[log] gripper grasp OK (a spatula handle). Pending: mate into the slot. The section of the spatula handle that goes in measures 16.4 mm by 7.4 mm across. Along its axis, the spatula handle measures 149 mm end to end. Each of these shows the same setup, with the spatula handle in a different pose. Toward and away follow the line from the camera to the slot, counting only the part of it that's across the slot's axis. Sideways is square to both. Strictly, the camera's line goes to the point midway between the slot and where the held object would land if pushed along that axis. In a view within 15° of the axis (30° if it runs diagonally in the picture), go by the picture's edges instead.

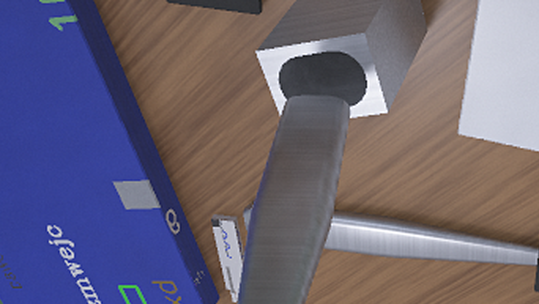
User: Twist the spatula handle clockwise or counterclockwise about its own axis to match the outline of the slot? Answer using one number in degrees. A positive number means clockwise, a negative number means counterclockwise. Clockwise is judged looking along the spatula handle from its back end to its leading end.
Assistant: -15
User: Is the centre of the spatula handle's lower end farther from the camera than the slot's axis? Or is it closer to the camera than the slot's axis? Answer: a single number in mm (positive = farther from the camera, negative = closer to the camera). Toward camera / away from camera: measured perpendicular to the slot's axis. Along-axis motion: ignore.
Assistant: -1.4
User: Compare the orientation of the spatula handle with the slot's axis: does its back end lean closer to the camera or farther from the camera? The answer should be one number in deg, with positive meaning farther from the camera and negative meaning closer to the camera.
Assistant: -8
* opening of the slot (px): [322, 82]
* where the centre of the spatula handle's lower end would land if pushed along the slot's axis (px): [331, 82]

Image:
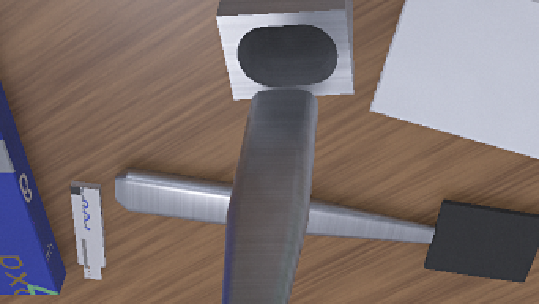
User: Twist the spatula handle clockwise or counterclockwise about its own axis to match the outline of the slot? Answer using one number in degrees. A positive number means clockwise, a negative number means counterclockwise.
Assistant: -2
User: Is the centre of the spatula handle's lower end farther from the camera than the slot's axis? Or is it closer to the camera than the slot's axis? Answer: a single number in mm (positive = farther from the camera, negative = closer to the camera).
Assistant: 8.9
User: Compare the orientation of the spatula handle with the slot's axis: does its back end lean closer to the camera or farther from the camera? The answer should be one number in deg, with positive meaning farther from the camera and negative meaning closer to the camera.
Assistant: -4
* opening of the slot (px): [287, 56]
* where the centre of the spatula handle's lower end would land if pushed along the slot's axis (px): [286, 90]
